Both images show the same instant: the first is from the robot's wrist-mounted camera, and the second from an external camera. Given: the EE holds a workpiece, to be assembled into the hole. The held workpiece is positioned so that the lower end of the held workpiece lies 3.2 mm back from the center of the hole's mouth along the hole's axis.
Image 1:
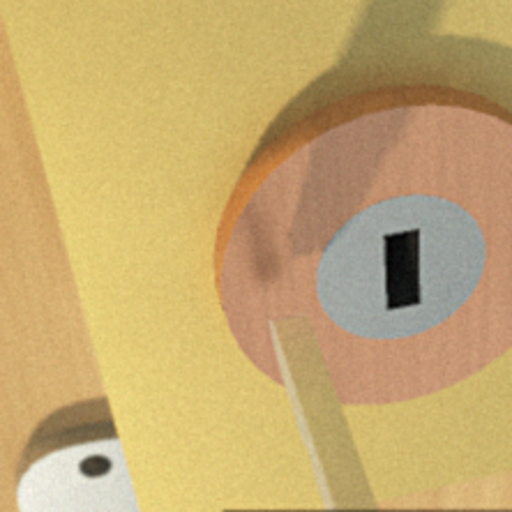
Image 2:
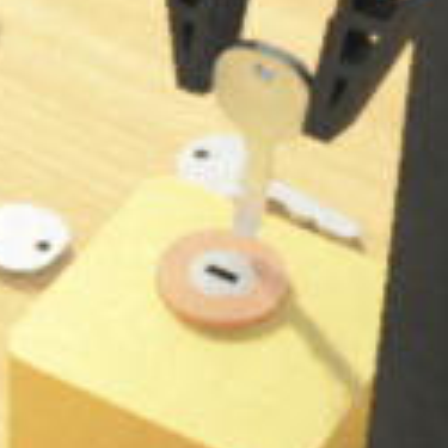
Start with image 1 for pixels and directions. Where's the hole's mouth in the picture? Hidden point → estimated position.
(402, 270)
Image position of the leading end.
(287, 328)
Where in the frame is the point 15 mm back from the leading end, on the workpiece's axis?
(340, 481)
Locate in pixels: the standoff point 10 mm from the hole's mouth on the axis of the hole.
(445, 363)
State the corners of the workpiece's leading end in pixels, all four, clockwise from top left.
(268, 320), (302, 313), (306, 335), (272, 342)
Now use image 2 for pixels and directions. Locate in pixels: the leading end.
(244, 233)
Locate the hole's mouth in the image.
(221, 273)
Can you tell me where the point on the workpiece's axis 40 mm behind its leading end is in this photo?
(266, 73)
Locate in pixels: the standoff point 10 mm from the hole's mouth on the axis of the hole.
(225, 235)
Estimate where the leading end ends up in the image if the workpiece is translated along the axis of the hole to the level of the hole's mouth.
(243, 245)
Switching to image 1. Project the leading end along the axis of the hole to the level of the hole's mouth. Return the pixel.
(276, 298)
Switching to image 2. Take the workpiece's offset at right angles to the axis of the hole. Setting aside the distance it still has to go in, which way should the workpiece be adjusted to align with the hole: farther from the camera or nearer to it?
Nearer
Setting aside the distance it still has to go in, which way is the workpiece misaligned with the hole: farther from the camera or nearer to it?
Farther
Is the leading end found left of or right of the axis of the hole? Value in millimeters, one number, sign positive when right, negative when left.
3.6
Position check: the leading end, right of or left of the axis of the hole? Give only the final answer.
Right
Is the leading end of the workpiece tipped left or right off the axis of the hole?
Left
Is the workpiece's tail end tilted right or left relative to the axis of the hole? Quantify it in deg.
Right, 2°
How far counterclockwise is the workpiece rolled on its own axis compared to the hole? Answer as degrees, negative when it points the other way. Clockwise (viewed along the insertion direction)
2
